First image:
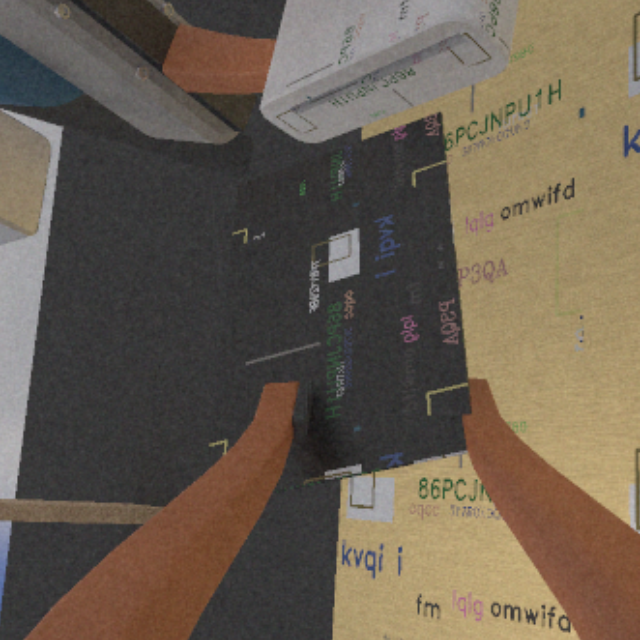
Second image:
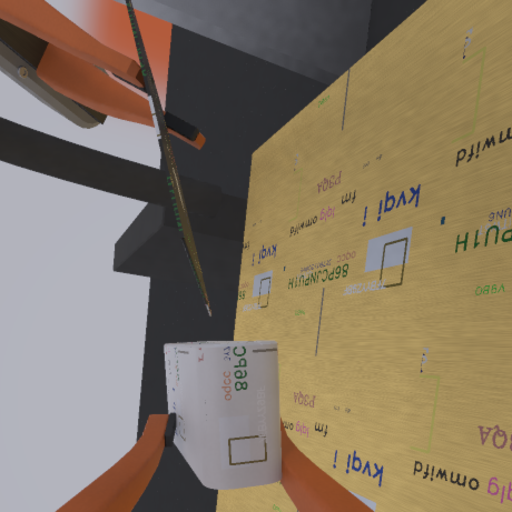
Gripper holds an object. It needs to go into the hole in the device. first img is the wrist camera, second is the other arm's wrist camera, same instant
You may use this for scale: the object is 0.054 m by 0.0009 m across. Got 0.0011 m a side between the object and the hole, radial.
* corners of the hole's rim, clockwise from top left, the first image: [289, 108], [459, 33], [467, 41], [297, 114]

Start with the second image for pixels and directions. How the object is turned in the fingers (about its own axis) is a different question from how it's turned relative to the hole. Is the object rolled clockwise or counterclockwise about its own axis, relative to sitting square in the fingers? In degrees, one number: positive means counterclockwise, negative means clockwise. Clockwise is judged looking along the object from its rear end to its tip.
23

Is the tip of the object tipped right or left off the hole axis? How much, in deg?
9 degrees right

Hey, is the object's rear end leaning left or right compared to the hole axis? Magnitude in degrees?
9 degrees left
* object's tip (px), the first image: [335, 150]

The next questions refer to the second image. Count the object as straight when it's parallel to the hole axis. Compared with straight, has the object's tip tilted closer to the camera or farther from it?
Closer to the camera.

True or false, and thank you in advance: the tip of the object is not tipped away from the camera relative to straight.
True
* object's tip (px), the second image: [199, 285]

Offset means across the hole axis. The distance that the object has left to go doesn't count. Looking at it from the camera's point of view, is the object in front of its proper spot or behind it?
front

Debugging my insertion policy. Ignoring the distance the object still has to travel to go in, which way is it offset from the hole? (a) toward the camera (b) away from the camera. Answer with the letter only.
a
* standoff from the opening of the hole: 17 mm

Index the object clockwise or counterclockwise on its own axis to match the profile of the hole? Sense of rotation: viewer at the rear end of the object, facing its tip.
counterclockwise
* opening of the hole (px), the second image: [195, 343]
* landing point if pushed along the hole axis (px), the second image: [202, 343]
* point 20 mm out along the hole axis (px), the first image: [353, 151]
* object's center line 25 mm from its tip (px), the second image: [181, 210]
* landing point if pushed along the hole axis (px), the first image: [348, 89]
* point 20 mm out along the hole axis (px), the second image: [191, 278]
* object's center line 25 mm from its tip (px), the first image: [334, 228]
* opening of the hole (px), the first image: [369, 78]
